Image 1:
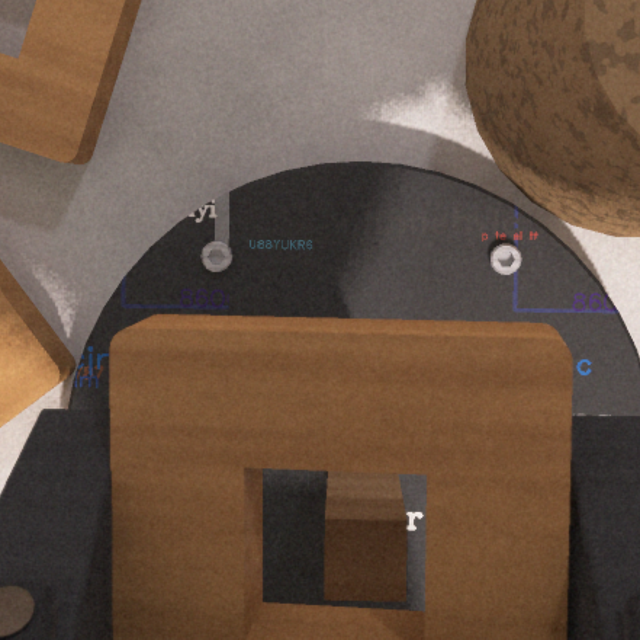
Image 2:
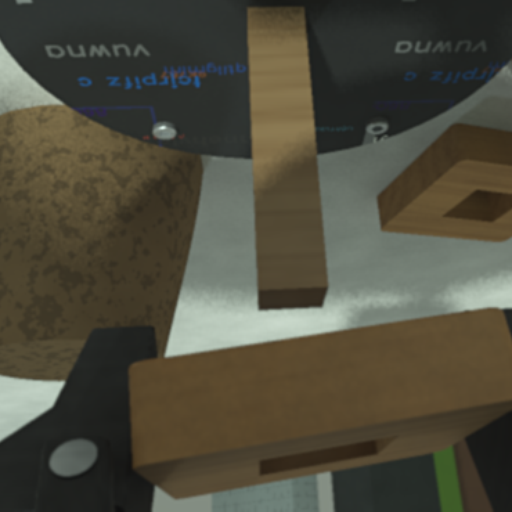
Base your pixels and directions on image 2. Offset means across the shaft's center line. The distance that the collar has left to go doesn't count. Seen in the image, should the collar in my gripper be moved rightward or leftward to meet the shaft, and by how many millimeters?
Leftward, 1.8 mm
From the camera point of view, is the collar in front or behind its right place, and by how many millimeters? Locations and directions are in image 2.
Behind, 6.7 mm
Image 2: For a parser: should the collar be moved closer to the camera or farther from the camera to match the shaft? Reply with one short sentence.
It should be moved closer to the camera.
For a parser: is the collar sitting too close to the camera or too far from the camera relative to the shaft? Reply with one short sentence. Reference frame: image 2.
It is too far from the camera.
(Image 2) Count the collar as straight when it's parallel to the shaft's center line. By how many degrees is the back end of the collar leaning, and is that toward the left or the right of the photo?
5.8°, toward the right.
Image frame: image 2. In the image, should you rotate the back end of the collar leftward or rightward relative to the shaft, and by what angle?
Leftward, 5.8°
